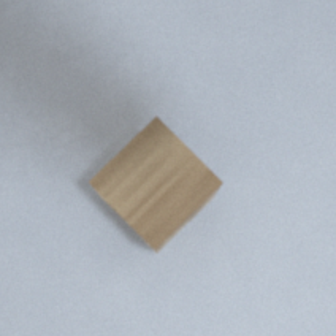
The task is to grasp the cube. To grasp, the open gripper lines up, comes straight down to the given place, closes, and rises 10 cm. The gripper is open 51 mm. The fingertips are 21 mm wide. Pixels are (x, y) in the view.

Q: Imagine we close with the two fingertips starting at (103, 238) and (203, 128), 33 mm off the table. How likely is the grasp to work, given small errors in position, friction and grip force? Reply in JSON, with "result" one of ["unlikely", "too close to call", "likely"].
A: {"result": "too close to call"}
